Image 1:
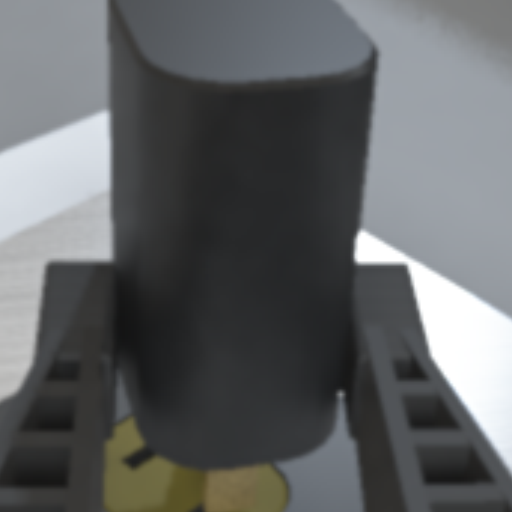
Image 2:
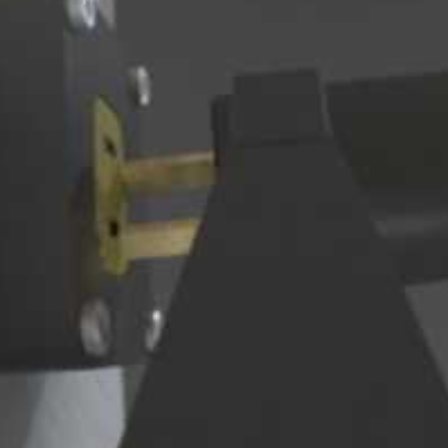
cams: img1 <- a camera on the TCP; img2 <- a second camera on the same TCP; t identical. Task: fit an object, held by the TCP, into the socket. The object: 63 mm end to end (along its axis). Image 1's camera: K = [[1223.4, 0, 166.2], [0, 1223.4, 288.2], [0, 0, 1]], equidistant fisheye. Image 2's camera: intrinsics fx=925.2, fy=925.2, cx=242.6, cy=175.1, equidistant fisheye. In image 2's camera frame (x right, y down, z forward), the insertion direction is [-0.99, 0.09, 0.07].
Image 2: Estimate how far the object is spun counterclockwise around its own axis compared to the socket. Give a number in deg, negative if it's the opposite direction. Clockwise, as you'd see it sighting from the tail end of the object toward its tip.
-29.5
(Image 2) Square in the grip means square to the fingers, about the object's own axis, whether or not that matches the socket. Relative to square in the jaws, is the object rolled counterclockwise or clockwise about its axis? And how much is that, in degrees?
Counterclockwise, 12.3°
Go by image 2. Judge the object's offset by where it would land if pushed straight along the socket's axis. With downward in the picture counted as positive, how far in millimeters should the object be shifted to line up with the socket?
-3.7 mm
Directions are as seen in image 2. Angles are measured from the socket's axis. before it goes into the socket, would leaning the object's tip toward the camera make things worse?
yes
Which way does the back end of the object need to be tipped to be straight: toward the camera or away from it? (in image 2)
The back end needs to be tipped toward the camera.
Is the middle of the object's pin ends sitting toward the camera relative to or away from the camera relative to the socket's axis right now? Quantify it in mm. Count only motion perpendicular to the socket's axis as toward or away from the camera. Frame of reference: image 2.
Away, 3.0 mm
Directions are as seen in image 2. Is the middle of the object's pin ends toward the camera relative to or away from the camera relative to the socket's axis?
Away
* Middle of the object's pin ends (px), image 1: x=217, y=475
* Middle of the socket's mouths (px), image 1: x=180, y=478
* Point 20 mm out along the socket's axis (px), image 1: x=181, y=362
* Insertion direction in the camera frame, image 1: [0.00, 0.79, 0.61]
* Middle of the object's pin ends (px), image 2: x=121, y=210
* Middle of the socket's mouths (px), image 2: x=112, y=187
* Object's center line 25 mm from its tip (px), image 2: x=282, y=192
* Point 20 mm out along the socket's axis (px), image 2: x=242, y=175
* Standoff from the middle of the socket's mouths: 0.5 mm
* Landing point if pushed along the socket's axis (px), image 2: x=118, y=211
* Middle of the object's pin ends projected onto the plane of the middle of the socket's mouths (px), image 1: x=216, y=477
